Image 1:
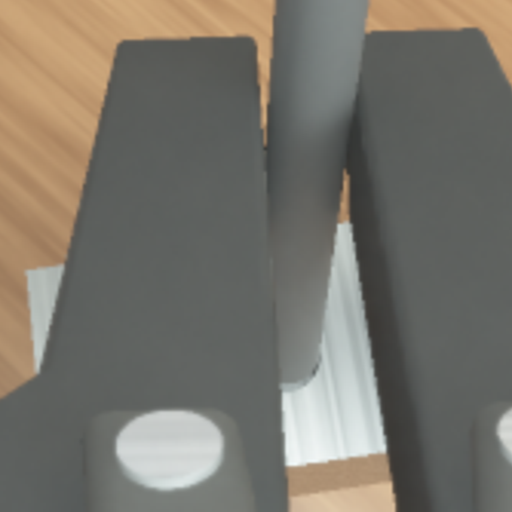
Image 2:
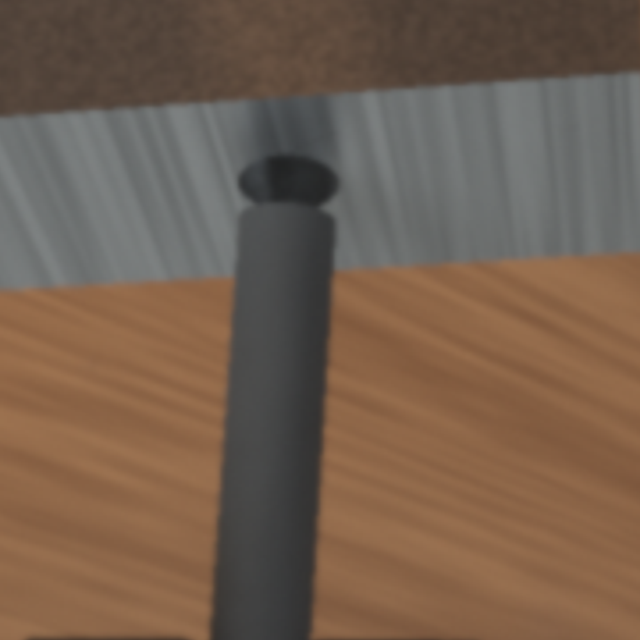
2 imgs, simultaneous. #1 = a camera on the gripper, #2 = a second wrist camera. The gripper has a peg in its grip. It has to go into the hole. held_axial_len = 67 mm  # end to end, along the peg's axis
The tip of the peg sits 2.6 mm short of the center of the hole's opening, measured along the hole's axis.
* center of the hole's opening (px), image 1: (284, 354)
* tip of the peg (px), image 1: (284, 349)
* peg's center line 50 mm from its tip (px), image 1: (319, 19)
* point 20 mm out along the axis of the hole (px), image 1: (286, 301)
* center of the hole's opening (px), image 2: (288, 183)
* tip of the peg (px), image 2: (287, 220)
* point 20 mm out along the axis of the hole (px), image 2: (279, 490)
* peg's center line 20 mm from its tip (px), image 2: (265, 555)
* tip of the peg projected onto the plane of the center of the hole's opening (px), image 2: (288, 182)
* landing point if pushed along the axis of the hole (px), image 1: (284, 355)
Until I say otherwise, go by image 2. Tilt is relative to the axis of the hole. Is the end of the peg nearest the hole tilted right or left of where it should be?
right
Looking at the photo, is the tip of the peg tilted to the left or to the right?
To the right.
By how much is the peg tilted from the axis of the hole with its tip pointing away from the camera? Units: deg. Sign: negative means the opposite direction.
-12
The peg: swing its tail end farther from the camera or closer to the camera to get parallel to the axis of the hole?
closer
